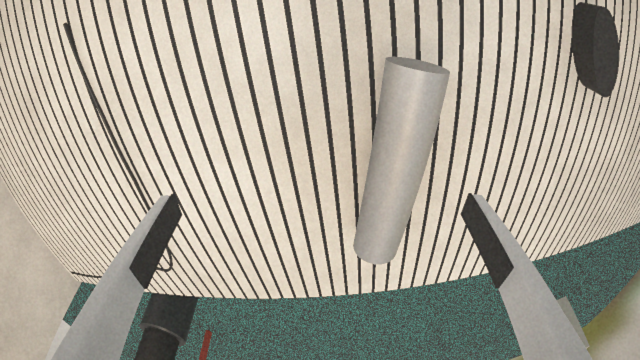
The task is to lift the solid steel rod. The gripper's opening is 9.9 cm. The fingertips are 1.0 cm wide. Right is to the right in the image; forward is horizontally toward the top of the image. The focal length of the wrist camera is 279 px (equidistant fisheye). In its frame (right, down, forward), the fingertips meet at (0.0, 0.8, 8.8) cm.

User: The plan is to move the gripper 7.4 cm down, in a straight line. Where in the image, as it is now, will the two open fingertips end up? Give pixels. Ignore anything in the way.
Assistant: (233, 118) and (409, 117)

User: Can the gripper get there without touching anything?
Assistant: No

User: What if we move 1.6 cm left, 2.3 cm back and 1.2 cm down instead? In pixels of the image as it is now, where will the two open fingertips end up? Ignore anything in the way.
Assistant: (173, 223) and (402, 226)
